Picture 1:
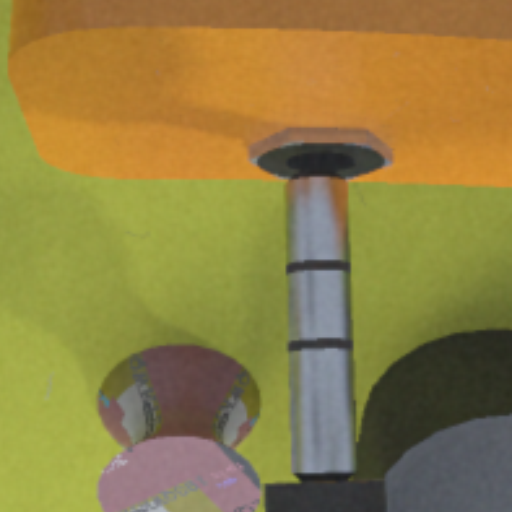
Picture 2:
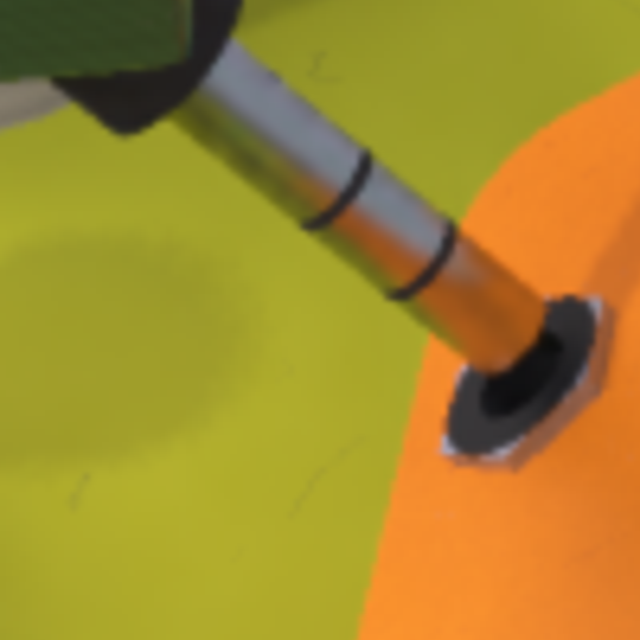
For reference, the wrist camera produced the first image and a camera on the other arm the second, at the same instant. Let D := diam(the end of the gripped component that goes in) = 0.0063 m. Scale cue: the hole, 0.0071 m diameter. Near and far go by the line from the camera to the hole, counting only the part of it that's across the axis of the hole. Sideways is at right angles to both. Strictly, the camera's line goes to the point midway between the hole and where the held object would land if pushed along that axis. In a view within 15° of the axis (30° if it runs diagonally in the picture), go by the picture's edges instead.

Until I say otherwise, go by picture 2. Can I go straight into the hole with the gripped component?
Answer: No. Tilt the gripped component's tail end 3° up in the image, pivoting on its leading end. Move the gripped component 0.16 cm down in the image. Then guide it straight in.
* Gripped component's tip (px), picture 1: (315, 175)
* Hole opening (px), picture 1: (321, 162)
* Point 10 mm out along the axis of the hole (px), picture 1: (322, 259)
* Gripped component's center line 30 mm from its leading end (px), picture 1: (325, 481)
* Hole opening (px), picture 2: (520, 375)
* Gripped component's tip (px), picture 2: (520, 342)
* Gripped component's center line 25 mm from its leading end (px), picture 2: (235, 107)
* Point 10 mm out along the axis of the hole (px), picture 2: (416, 280)
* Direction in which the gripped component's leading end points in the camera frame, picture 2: [0.64, 0.53, 0.56]
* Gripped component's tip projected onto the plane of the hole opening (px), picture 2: (538, 359)
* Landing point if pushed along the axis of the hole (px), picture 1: (315, 157)
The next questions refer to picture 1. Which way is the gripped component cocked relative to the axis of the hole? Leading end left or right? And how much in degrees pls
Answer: Left, 1°
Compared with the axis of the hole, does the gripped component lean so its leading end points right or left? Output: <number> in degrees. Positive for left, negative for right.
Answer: 1
